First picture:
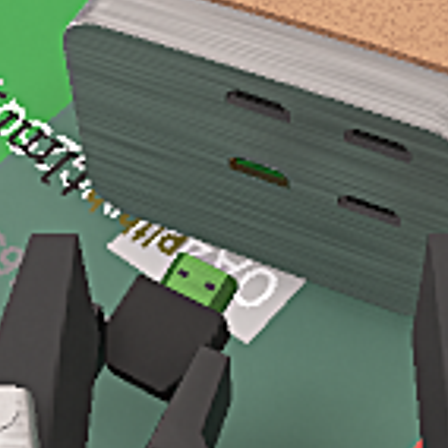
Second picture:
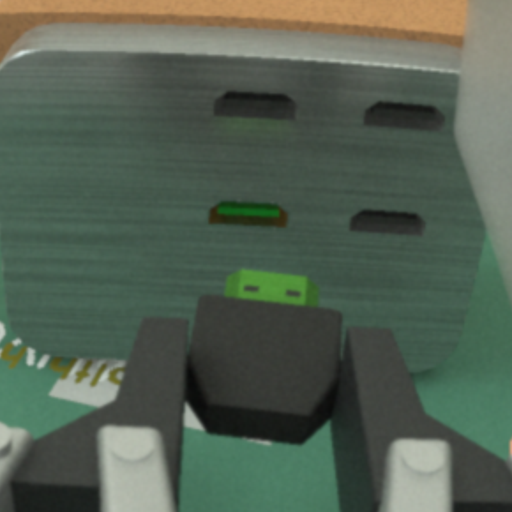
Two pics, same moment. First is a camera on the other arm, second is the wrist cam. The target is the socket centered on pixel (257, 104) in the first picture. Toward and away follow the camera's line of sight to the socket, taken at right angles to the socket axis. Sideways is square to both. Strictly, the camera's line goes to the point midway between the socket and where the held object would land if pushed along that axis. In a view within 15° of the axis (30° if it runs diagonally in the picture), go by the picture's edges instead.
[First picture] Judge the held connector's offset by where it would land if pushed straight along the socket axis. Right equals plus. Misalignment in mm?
8 mm

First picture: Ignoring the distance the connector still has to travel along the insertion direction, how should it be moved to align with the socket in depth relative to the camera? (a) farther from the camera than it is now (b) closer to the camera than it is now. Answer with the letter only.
b

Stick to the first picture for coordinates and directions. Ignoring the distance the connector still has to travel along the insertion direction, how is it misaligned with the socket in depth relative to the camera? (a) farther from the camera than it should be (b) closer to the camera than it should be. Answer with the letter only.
a

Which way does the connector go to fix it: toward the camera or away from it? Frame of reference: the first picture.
Toward the camera, 15 mm.

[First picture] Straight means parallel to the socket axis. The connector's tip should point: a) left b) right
a

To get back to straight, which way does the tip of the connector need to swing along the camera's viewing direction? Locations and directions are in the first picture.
Away from the camera
